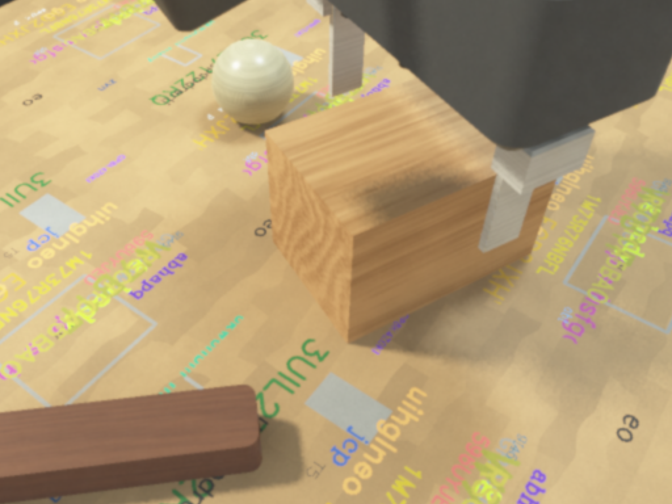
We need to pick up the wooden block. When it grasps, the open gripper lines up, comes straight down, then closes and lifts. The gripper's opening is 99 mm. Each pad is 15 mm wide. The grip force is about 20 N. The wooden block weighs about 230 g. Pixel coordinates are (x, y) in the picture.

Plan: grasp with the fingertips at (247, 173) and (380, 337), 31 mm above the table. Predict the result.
It's held firmly, and lifts cleanly.
